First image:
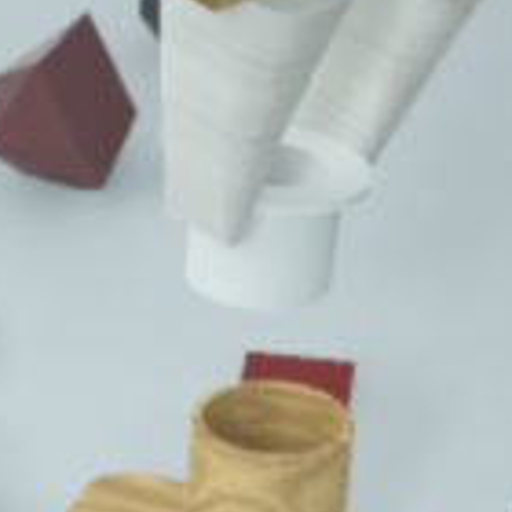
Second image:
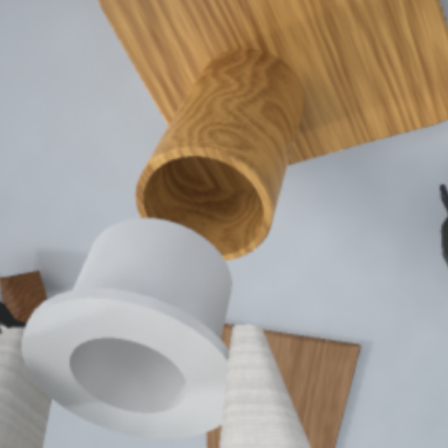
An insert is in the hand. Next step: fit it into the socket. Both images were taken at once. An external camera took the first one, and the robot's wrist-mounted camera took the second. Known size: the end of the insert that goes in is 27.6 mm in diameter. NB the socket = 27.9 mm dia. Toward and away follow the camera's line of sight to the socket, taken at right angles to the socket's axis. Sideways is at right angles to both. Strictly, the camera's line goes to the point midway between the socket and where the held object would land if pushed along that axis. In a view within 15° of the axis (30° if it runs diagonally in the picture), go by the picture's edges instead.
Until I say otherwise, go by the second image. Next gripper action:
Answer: Shift the insert 3 mm to the right and 5 mm further from the camera. Then guide it straight in.
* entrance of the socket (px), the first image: [273, 418]
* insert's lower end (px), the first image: [257, 277]
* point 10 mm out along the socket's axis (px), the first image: [277, 372]
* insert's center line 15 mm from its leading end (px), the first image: [266, 205]
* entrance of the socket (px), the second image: [202, 208]
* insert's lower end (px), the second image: [159, 276]
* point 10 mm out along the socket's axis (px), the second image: [191, 237]
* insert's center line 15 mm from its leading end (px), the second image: [139, 338]
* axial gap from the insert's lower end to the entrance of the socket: 28 mm
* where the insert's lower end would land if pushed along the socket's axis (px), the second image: [196, 186]
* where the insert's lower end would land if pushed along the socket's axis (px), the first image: [246, 409]
